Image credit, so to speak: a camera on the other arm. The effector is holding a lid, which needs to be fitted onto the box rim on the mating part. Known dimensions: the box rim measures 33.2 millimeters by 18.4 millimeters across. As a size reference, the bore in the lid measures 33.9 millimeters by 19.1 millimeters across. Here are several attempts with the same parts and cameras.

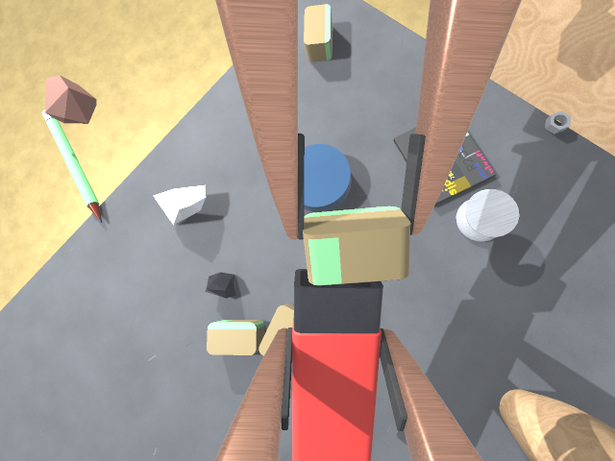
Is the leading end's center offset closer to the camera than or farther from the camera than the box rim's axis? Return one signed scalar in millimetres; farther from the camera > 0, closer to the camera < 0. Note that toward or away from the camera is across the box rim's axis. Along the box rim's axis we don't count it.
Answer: 1.5
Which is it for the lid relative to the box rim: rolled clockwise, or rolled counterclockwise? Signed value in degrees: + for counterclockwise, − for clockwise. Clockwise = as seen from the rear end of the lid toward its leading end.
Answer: -1.8
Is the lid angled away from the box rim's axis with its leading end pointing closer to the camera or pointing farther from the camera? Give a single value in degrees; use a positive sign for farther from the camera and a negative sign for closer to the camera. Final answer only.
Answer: 8.8
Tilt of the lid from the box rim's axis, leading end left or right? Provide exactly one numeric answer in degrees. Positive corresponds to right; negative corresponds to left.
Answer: 5.3
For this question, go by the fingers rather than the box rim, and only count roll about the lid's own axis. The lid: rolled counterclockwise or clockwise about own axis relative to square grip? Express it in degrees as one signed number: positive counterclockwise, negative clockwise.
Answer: -8.9
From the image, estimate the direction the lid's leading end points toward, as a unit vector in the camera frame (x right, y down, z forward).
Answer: [0.10, 0.92, 0.39]

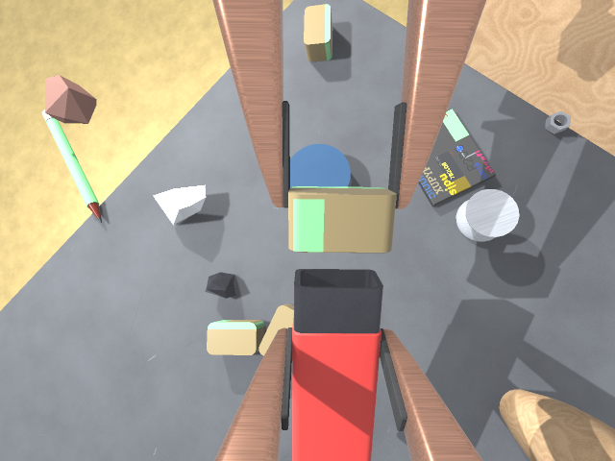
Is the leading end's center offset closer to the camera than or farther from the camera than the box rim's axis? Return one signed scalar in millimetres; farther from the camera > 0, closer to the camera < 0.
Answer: 0.0
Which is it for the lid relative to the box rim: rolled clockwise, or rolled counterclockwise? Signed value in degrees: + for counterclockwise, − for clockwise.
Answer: 0.0
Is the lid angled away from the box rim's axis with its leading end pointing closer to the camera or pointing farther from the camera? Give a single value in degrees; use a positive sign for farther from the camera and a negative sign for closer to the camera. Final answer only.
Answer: 0.0
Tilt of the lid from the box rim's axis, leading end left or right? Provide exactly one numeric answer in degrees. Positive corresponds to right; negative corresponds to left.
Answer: 0.0
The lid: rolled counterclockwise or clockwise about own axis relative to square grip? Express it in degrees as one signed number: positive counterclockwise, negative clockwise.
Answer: 0.0
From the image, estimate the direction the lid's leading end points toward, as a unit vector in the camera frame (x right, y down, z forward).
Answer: [-0.01, 0.97, 0.26]

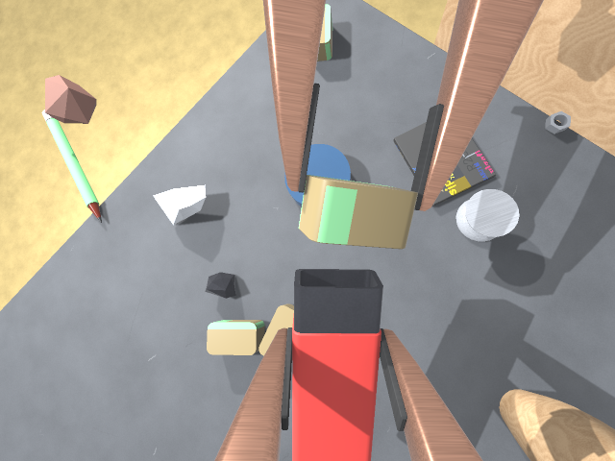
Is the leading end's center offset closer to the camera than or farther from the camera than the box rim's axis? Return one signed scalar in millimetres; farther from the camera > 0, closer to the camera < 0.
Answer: -1.5
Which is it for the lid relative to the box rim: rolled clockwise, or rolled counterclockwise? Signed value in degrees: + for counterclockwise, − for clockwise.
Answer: 15.8
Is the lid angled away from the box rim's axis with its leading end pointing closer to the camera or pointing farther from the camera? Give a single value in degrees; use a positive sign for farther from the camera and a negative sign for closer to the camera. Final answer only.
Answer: -3.2
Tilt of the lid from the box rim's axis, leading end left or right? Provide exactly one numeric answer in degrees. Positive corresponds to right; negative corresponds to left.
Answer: -7.7
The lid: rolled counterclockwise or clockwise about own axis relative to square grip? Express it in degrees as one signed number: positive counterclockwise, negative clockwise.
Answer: 15.8
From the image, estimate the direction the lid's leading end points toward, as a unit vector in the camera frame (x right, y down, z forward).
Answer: [-0.15, 0.96, 0.22]

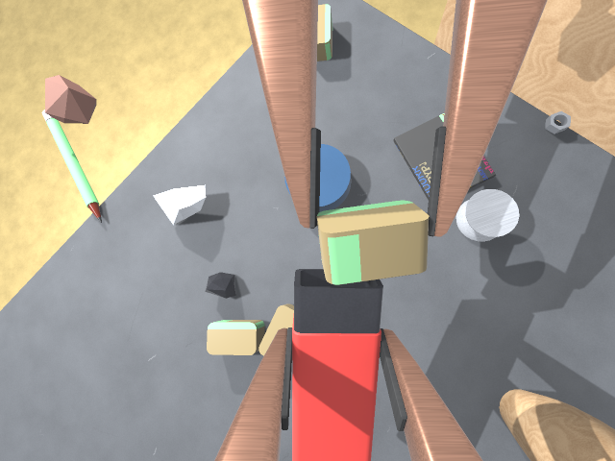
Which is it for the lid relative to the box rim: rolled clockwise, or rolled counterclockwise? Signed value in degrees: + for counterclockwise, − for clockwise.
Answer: 3.2
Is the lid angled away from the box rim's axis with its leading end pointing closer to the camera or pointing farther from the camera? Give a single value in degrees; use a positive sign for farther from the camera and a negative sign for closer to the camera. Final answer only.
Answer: 9.8
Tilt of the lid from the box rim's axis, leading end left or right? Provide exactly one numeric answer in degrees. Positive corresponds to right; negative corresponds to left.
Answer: 6.0
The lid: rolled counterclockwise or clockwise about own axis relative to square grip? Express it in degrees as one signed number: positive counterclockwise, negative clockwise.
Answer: 17.8
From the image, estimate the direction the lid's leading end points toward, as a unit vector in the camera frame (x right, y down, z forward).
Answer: [0.12, 0.91, 0.40]

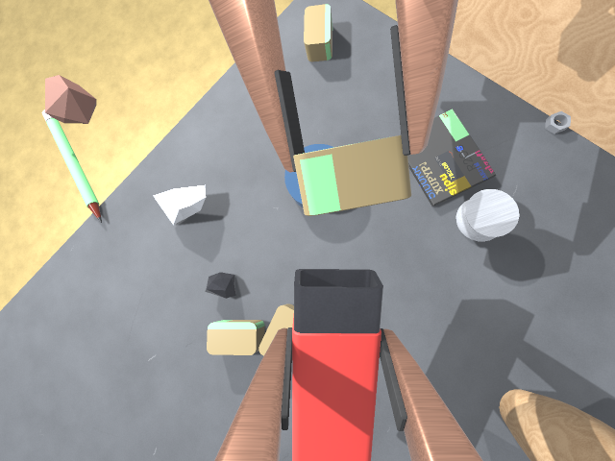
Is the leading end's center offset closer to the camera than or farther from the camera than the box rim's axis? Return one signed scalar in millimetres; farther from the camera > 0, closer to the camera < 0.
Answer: -0.3
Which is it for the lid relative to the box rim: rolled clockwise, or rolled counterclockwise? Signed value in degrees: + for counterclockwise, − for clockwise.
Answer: 0.8
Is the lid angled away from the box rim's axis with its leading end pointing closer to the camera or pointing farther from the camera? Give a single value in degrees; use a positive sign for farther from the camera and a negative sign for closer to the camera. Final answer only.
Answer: 1.5
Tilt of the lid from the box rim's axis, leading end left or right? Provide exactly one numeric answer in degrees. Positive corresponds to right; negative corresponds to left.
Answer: 10.9
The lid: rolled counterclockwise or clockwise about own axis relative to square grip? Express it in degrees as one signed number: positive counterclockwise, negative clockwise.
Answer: 32.0
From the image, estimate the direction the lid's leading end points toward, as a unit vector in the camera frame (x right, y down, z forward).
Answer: [0.18, 0.95, 0.25]

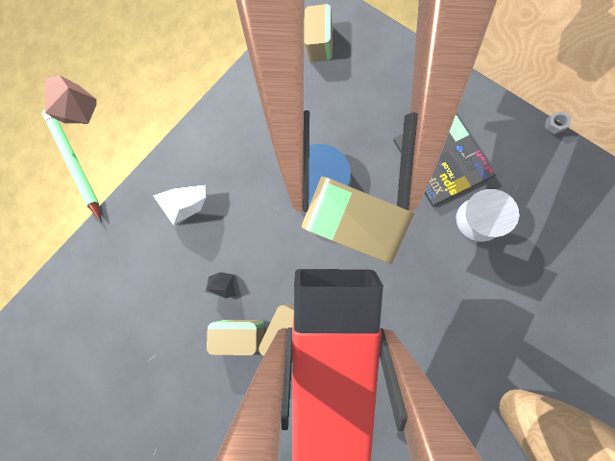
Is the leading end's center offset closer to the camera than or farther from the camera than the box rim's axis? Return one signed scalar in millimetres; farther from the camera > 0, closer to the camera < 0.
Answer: 5.1
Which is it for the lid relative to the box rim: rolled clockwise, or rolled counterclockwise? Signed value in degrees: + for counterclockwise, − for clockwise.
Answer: -2.4
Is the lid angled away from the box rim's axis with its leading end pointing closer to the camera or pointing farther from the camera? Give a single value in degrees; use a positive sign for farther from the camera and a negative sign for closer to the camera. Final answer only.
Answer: -10.3
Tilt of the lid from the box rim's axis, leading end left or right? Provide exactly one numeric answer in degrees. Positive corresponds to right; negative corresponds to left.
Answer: -20.2
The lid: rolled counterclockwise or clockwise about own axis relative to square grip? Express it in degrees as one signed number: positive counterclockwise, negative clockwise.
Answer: -5.4
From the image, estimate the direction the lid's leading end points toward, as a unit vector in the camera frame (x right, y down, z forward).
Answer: [-0.37, 0.92, 0.11]

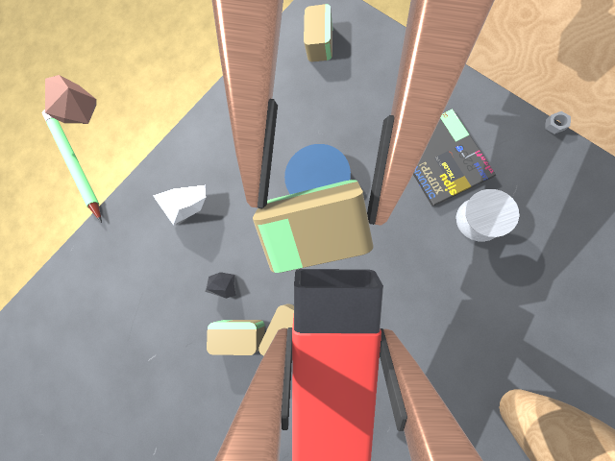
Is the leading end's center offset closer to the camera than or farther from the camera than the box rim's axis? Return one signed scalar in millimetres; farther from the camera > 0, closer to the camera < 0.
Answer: -4.3
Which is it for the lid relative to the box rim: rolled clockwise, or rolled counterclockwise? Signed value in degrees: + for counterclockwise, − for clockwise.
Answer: -2.5
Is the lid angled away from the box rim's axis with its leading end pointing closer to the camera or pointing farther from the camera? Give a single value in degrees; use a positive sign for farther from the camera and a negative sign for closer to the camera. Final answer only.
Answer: 8.9
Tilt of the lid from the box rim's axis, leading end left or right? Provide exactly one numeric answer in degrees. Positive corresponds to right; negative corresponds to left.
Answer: 14.6
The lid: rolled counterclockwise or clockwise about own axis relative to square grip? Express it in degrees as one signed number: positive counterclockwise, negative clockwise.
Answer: 2.4
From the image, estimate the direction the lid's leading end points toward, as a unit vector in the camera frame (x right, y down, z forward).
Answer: [0.25, 0.89, 0.37]

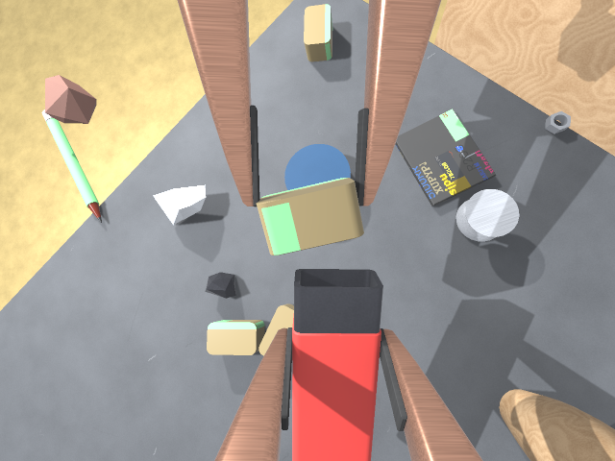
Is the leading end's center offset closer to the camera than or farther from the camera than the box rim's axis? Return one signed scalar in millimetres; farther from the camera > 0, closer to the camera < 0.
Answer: 6.9
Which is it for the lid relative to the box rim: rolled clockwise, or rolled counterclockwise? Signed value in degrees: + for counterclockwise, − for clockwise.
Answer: 1.1
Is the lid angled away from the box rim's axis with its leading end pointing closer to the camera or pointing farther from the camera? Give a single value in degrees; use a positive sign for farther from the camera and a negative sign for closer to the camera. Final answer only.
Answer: 1.1
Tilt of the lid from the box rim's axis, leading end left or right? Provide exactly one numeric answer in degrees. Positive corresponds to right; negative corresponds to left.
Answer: 13.4
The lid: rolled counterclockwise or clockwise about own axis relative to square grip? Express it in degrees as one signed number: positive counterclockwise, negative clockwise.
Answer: -4.1
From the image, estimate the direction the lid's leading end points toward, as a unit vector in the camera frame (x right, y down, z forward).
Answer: [0.22, 0.94, 0.25]
